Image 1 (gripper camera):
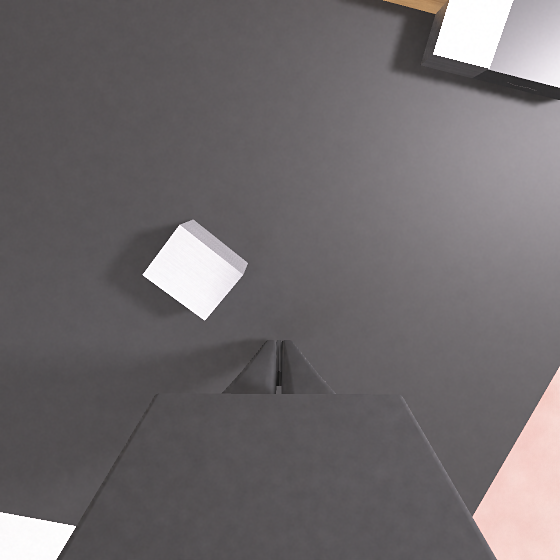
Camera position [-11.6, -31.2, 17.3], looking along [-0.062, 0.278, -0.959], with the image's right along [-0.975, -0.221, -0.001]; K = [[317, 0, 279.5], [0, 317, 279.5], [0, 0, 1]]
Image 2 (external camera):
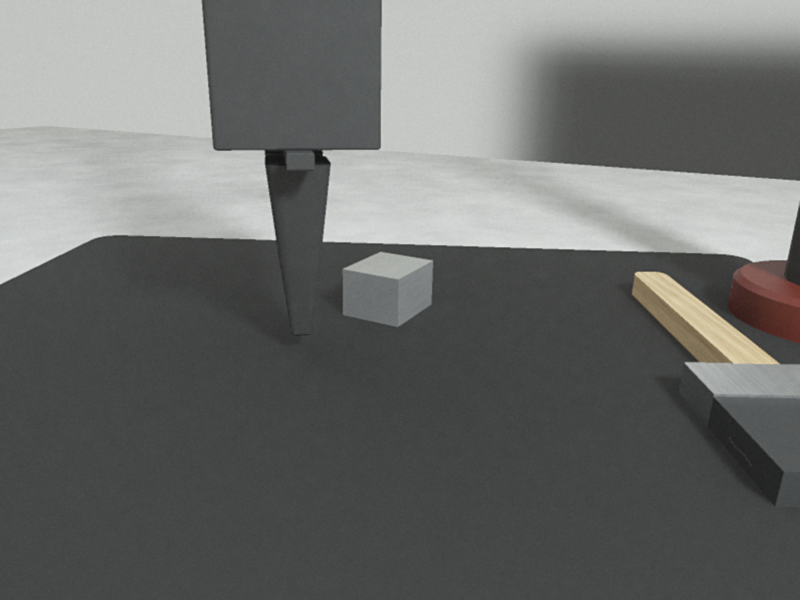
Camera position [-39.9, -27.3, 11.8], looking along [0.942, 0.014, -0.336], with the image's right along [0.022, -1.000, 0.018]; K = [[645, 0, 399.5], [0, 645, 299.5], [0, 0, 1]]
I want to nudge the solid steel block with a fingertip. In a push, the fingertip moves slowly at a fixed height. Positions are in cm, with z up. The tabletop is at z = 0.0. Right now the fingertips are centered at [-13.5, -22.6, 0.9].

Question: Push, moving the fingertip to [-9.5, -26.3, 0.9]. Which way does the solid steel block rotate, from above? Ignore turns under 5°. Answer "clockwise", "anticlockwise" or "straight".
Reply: anticlockwise

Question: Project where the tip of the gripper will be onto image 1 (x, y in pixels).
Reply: [222, 271]

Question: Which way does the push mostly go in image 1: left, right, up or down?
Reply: up

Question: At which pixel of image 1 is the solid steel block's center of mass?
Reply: [198, 268]

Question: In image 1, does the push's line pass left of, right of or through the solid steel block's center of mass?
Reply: Right of it
